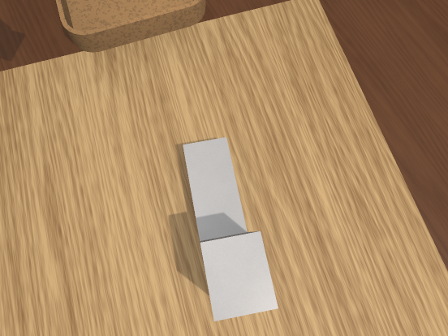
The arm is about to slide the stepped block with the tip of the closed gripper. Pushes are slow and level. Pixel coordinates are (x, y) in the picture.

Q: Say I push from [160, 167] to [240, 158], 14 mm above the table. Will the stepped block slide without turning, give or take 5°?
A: No.
